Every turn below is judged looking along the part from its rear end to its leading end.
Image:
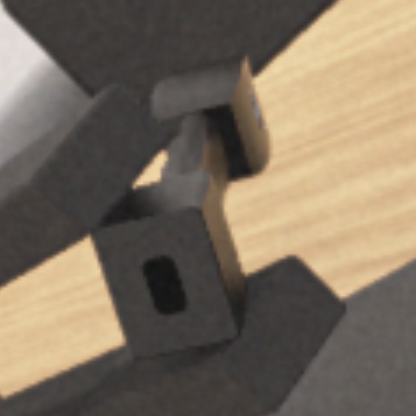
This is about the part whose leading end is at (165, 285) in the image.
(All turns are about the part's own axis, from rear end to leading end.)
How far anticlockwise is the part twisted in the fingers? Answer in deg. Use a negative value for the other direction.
28
